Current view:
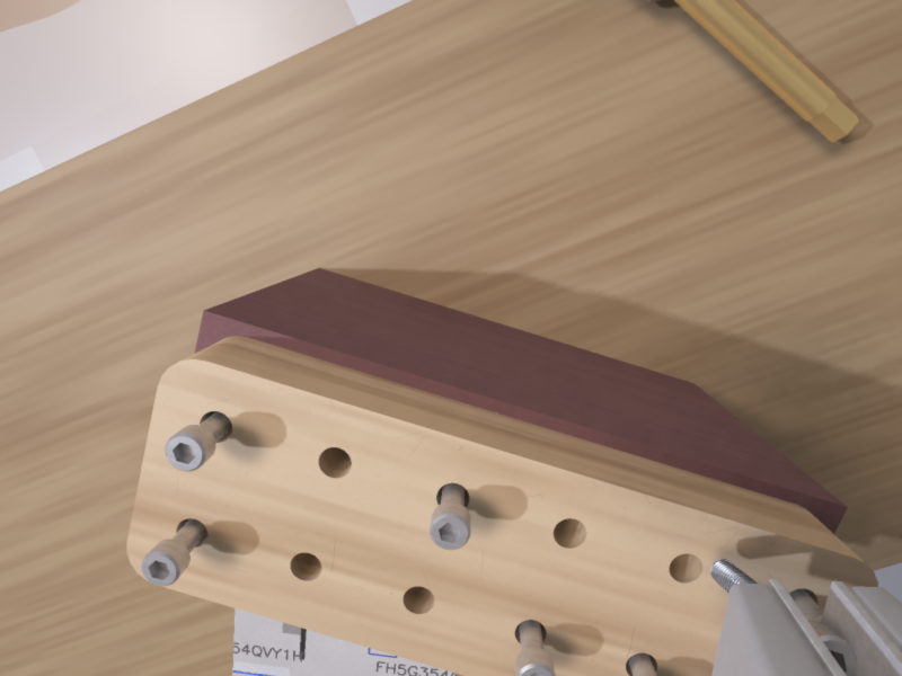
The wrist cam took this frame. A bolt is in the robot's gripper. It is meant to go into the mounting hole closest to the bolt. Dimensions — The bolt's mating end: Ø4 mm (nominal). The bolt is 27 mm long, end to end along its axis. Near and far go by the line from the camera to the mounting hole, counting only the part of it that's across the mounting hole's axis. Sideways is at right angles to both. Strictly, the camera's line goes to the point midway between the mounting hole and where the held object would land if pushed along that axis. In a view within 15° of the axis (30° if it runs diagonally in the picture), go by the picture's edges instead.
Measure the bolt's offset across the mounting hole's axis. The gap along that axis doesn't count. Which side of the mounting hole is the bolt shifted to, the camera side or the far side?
The camera side, 2.3 mm.
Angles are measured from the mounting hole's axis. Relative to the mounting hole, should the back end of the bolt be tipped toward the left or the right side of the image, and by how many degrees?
Toward the left side, 8 degrees
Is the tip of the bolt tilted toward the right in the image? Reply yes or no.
no
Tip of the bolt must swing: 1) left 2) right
2
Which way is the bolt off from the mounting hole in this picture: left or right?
right
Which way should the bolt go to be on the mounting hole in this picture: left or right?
left
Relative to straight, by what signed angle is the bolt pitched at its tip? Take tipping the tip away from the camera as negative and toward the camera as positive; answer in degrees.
-11°
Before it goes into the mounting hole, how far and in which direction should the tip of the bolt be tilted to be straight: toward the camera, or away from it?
11° toward the camera
